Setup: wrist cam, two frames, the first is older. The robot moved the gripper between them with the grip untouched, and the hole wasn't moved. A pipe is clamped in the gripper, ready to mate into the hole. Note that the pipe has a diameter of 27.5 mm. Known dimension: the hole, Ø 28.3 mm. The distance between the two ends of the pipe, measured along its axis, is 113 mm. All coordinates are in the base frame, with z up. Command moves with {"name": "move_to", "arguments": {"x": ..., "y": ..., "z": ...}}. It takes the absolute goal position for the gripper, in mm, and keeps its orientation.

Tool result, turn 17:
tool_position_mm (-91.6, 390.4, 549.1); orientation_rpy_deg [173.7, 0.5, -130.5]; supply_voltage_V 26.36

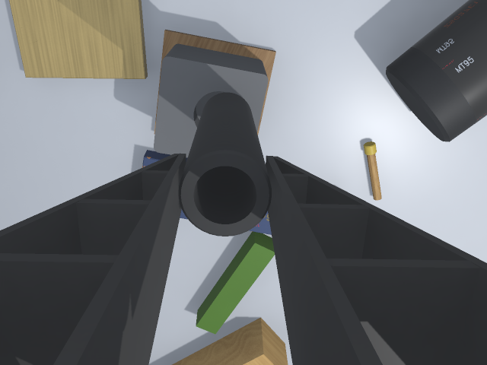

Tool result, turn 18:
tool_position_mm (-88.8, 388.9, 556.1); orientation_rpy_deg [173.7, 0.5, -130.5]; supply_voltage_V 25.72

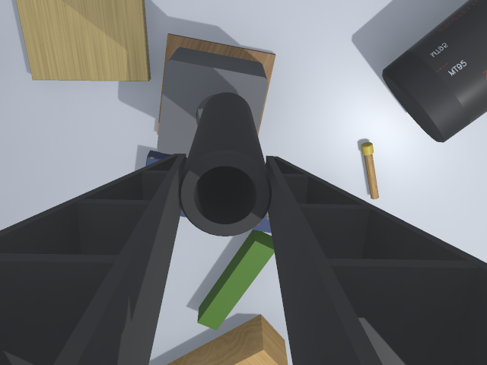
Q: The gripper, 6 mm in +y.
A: {"name": "move_to", "arguments": {"x": -88.8, "y": 394.9, "z": 556.1}}
